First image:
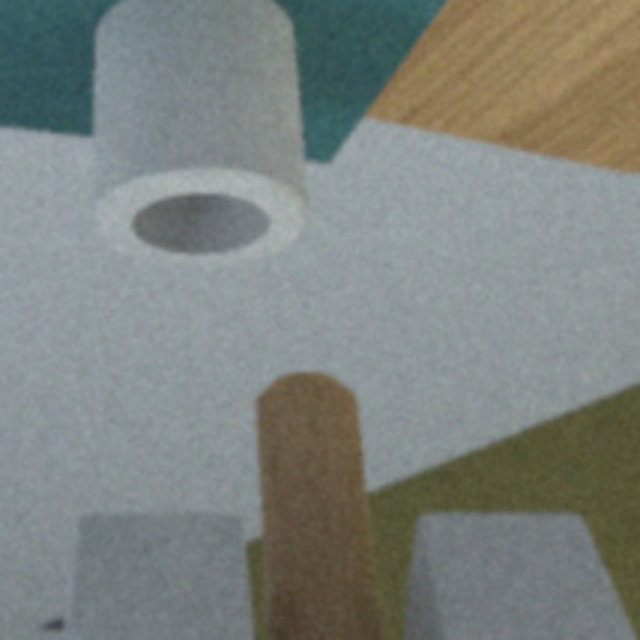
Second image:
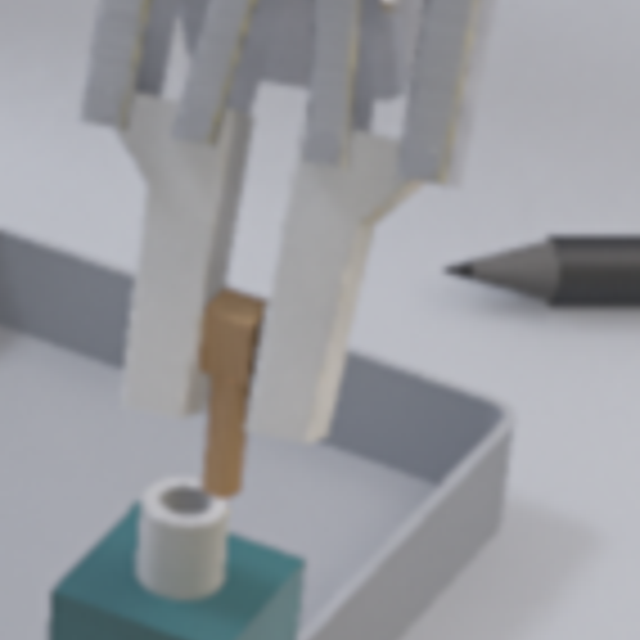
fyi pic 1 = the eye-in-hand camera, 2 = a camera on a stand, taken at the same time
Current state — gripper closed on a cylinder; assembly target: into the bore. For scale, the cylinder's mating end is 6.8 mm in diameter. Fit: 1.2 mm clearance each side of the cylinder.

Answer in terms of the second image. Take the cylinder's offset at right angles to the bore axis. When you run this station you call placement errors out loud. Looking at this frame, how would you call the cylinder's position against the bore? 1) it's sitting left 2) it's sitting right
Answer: 2
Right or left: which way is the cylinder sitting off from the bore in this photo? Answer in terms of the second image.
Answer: right
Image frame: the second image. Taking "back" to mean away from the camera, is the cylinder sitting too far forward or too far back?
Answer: too far forward
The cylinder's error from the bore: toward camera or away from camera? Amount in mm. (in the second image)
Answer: Toward camera, 9 mm.
